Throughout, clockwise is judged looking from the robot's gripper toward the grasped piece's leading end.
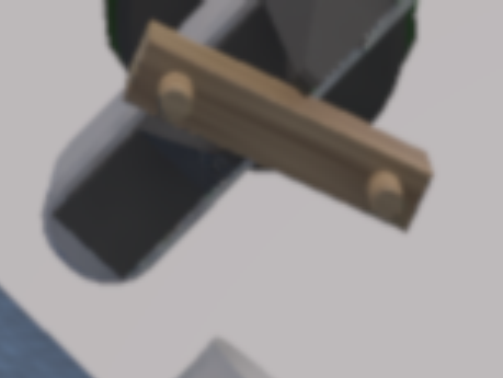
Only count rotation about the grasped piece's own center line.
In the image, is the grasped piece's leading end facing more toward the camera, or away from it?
toward
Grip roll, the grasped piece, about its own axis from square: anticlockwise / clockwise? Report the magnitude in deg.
19° clockwise
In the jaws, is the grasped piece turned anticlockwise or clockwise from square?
clockwise
